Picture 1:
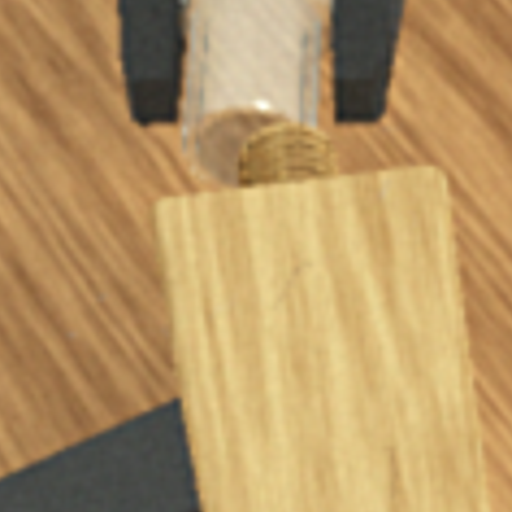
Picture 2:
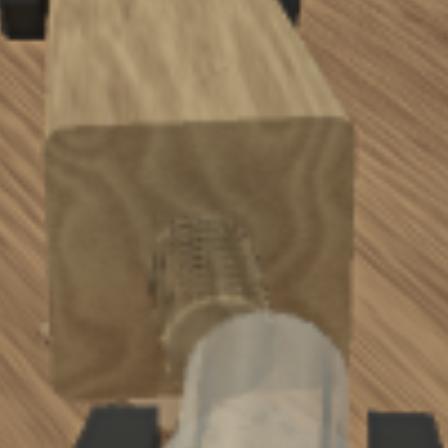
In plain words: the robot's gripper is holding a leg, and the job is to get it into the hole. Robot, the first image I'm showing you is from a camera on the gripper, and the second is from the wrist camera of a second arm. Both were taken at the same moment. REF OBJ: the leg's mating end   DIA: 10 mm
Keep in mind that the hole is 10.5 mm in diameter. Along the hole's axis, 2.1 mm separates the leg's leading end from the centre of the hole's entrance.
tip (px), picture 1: (285, 157)
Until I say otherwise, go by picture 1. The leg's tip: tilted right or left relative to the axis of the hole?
left
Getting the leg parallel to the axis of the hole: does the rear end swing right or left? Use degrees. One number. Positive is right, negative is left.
-9
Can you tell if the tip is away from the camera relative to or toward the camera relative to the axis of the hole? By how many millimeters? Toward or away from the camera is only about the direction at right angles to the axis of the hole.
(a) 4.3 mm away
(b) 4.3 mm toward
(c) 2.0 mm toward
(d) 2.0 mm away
c
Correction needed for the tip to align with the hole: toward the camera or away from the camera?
away
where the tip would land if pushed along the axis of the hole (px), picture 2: (219, 363)
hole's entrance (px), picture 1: (248, 152)
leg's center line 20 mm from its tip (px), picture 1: (311, 313)
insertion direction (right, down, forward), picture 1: [0.01, -0.85, 0.53]
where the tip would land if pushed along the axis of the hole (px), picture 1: (286, 140)
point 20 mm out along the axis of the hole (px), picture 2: (275, 270)
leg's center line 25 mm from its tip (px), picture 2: (192, 219)
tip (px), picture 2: (220, 351)
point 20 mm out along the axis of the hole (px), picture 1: (238, 309)
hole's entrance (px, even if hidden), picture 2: (267, 381)
